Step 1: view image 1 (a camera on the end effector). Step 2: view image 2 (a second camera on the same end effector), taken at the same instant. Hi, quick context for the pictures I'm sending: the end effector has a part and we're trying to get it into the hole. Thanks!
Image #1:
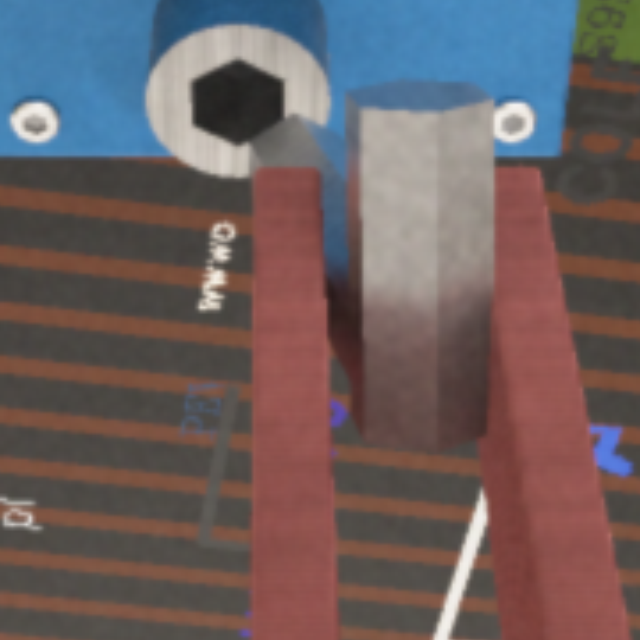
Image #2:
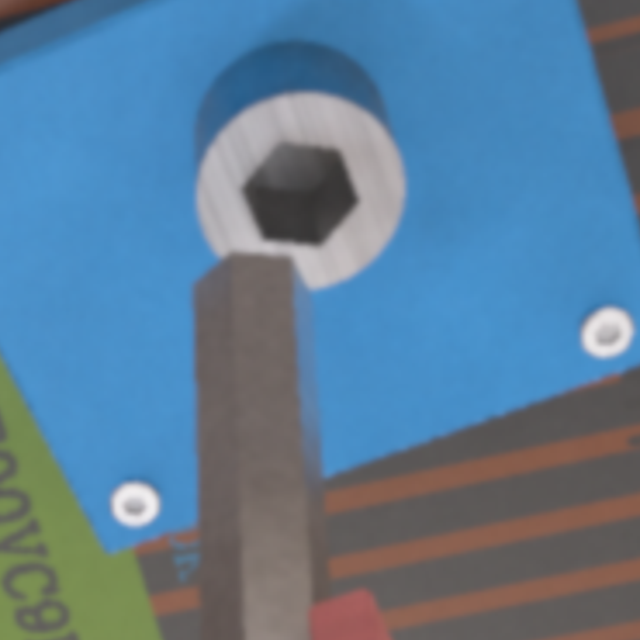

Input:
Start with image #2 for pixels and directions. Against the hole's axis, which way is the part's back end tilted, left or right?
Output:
Left
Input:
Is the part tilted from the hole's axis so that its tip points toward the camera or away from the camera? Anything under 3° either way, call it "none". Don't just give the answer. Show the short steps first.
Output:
Tip at (251, 283)
30 mm back along its center line: (266, 612)
If it were straight, that would be at (273, 488)
The difference has a component of 142.4 px away from the camera
At about 12.18 px/mm, that's 142.4 / 12.18 = 11.7 mm
Its back end leans asin(11.7 / 30) = 23° that way, so its tip points toward the camera
So: Toward
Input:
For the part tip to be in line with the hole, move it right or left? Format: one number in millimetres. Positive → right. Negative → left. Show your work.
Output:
Tip at (251, 283), hole at (300, 195)
Gap along the axis ≈ 10.4 mm
Pushed straight in, it lands at (246, 226)
Its miss has a component of 58.0 px left
Scale that way ≈ 12.21 px/mm
Offset = 58.0 / 12.21 = 4.8 mm
So: 4.8
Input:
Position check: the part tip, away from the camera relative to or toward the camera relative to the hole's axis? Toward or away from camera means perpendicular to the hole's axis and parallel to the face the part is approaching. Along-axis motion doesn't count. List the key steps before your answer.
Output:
Image #2: tip at (251, 283), hole at (300, 195)
Image #1: tip at (294, 163), hole at (238, 103)
Let g be the gap along the axis, d the offset away from image #2's camera, and s the offset to the right in image #2
s ≈ -4.8 mm
In image #2 it looks 5.9 mm out along the axis: 0.4 g + 0.91 d + 0.03 s = 5.9
In image #1 it looks 5.1 mm out along the axis: 0.57 g - 0.8 d - 0.17 s = 5.1
Solving: g = 10.4 mm, d = 2.1 mm
So: Away
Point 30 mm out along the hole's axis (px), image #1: (233, 317)
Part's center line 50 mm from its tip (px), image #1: (427, 366)
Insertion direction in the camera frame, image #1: [0.00, -0.61, 0.79]
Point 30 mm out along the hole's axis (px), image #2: (329, 373)
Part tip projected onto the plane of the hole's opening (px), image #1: (293, 96)
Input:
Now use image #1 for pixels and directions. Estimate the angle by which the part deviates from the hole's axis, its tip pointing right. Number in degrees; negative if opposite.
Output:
-9
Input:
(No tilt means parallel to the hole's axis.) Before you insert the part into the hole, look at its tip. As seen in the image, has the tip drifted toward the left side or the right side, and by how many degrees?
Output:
The left side, 9 degrees
